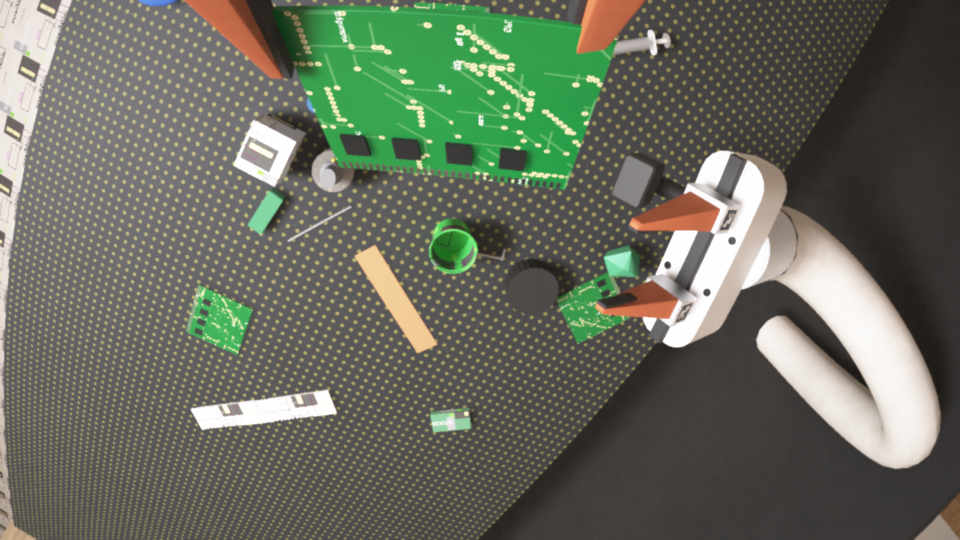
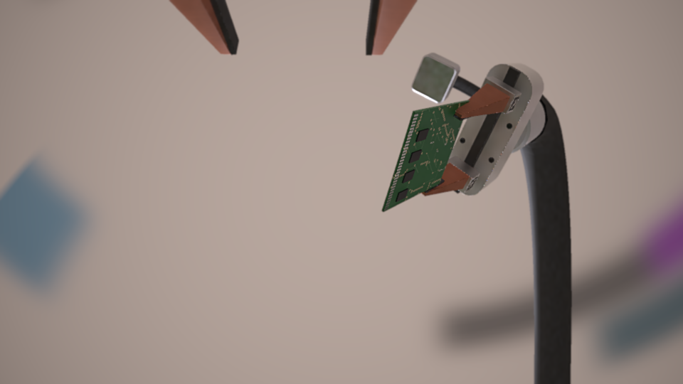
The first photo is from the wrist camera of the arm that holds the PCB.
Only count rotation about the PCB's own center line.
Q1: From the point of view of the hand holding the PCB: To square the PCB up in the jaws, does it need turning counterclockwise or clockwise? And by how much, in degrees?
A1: Counterclockwise, 5 deg

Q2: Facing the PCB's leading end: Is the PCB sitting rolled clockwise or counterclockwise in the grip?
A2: Counterclockwise

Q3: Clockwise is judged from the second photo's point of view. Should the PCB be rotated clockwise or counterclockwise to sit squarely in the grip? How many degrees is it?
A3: Clockwise, 5 deg
